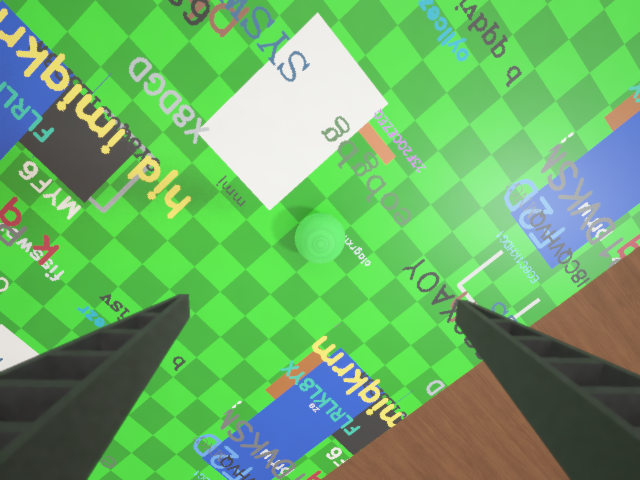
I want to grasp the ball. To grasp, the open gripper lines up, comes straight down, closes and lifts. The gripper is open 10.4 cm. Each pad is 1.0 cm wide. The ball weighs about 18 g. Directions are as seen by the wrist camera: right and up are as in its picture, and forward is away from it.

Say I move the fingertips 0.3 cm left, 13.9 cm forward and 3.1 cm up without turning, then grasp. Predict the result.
It's held firmly, and lifts cleanly.

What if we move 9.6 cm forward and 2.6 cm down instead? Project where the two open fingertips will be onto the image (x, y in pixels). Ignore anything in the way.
[244, 317] and [399, 320]

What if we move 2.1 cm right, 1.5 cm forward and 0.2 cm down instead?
[252, 303] and [490, 308]

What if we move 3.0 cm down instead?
[189, 382] and [456, 385]

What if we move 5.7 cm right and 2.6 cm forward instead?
[334, 294] and [555, 299]

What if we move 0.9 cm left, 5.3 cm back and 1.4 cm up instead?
[61, 288] and [507, 297]

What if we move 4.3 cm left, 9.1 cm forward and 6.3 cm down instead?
[176, 375] and [336, 377]

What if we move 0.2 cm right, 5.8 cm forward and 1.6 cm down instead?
[232, 314] and [418, 318]

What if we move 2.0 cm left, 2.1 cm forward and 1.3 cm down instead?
[163, 325] and [395, 329]
